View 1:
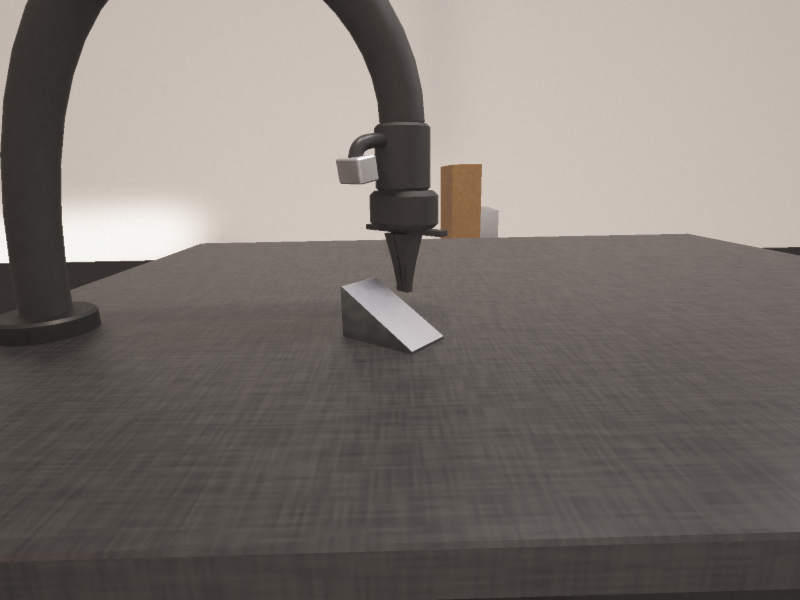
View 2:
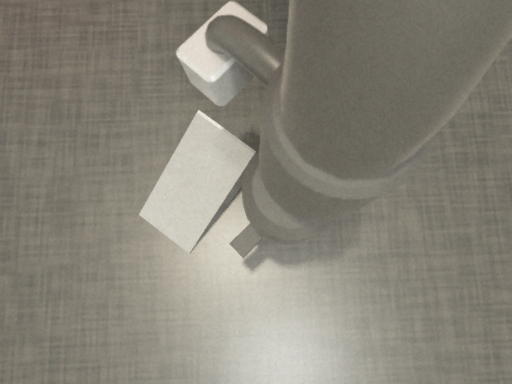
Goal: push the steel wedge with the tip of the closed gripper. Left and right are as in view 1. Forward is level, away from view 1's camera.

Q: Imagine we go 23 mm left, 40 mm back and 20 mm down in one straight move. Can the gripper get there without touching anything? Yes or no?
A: No
